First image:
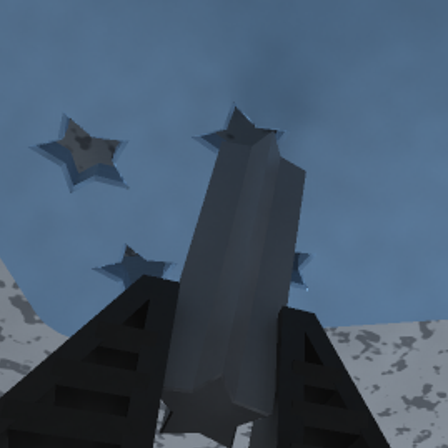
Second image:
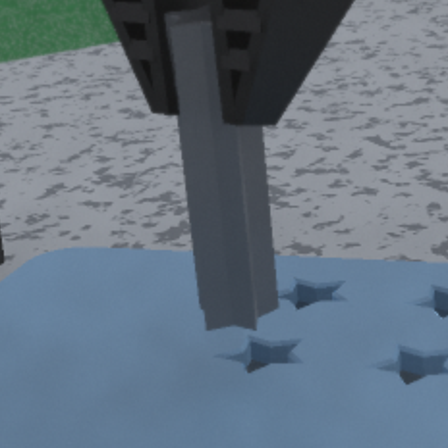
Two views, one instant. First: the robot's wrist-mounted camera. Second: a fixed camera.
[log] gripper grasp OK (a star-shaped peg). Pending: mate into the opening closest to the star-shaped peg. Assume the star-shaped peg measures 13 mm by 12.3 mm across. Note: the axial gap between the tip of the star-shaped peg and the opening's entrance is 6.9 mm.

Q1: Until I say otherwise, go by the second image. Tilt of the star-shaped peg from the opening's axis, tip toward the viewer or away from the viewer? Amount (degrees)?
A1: away, 4.8°
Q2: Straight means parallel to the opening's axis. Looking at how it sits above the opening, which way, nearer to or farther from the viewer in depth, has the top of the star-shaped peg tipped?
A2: Toward the viewer
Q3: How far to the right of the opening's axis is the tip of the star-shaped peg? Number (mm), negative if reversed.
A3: -3.5
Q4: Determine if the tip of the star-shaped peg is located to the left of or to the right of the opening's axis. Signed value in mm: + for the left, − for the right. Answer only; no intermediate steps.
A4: +3.5
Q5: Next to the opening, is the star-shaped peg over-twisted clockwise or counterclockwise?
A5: clockwise
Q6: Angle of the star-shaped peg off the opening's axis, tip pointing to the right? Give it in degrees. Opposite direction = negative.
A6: +0.9
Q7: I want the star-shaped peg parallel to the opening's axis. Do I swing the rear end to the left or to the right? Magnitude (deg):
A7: right, 0.9°
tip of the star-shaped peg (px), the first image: [261, 166]
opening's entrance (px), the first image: [245, 147]
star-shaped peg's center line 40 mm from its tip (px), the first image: [220, 352]
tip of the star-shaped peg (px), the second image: [237, 315]
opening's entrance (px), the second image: [262, 353]
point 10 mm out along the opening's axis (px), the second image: [257, 295]
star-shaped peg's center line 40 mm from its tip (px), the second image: [211, 75]
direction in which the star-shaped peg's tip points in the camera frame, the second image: [0.08, 0.88, 0.46]
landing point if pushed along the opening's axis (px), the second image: [240, 354]
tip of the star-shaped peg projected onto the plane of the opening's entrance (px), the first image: [264, 140]
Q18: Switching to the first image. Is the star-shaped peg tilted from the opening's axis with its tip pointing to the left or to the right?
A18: right
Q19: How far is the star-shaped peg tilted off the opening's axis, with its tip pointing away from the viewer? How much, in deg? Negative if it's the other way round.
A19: +4.3
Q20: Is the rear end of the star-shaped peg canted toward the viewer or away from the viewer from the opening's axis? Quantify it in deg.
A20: toward, 4.3°
